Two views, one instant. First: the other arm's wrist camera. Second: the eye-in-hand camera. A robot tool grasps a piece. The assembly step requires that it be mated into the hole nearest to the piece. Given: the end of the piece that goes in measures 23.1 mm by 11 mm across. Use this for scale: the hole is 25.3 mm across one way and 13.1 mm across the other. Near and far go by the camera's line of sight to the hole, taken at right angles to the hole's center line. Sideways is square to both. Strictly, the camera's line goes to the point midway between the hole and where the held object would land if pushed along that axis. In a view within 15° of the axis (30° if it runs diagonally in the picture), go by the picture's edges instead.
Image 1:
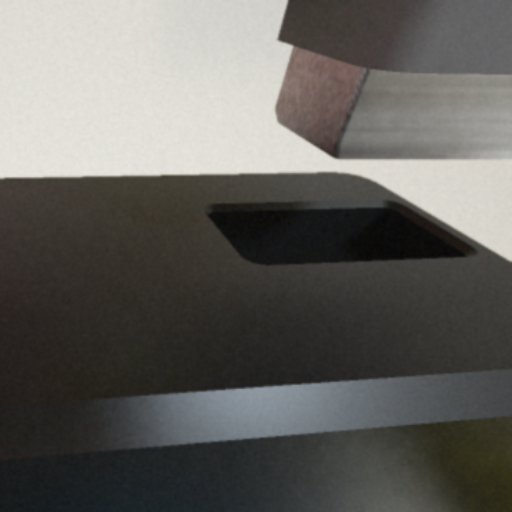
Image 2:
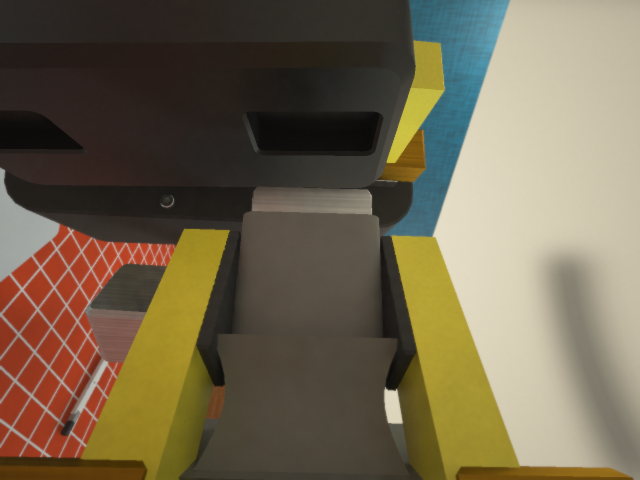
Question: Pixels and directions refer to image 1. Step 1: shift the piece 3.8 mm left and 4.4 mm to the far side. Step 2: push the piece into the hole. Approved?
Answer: Not yet. Roll the piece 2° counterclockwise, as seen from its rear end. Then make that move, and slide it straight in.

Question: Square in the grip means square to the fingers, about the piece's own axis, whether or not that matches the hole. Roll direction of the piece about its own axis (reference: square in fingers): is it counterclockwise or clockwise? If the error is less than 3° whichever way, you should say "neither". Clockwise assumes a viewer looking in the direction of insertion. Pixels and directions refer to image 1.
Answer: neither

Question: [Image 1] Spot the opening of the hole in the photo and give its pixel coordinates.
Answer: (331, 228)

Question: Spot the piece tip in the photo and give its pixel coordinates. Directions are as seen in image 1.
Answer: (420, 139)

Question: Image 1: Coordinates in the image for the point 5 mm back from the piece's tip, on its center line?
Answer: (453, 75)

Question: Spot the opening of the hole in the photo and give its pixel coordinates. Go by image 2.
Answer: (313, 135)

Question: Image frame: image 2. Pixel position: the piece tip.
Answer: (312, 199)

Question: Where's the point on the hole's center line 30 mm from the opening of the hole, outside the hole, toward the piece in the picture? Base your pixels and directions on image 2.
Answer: (308, 280)

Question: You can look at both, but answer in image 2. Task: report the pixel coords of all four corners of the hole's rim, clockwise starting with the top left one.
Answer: (244, 113), (380, 114), (371, 154), (258, 153)

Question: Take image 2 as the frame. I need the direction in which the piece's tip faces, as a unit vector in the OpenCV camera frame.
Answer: [0.02, -0.95, 0.32]

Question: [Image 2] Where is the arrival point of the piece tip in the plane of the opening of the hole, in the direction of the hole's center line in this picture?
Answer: (313, 151)

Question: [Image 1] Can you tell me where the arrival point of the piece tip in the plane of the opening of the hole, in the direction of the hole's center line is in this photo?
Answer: (362, 253)
